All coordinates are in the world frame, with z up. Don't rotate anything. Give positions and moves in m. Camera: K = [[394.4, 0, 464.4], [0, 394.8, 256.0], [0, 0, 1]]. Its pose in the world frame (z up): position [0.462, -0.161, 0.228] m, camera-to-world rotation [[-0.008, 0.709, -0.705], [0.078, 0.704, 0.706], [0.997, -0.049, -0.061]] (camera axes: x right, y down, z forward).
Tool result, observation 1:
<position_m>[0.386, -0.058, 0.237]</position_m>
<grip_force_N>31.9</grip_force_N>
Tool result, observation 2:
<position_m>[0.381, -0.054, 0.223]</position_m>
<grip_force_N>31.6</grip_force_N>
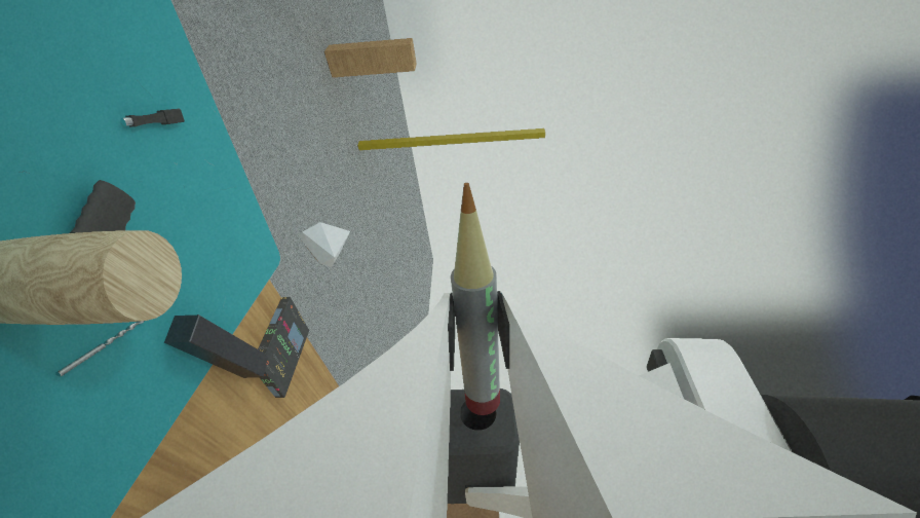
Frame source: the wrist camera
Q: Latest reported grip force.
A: 31.6 N
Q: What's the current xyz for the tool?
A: [0.381, -0.054, 0.223]
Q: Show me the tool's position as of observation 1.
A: [0.386, -0.058, 0.237]
